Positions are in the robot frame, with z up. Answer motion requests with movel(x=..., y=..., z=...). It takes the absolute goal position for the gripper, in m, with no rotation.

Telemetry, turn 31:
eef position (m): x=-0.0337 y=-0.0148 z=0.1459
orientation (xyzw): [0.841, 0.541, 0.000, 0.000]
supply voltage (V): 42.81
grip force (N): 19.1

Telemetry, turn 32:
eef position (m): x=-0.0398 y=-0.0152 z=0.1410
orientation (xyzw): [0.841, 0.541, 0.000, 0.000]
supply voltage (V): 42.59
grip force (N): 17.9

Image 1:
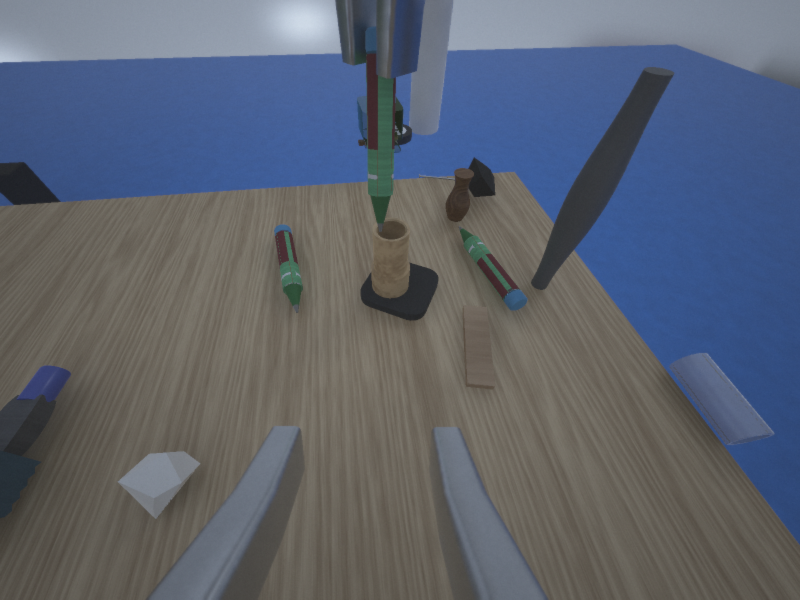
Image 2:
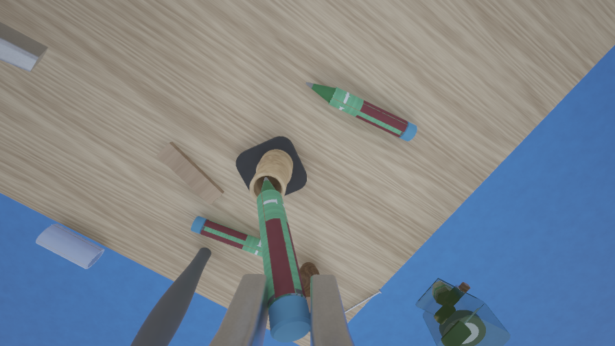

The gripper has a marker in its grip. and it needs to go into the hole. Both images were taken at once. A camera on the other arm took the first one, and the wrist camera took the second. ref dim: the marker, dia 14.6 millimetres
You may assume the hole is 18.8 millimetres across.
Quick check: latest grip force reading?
17.9 N
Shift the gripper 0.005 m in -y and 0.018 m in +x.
movel(x=-0.0218, y=-0.0202, z=0.1410)
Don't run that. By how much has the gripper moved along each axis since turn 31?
x=-0.0061 y=-0.0004 z=-0.0049
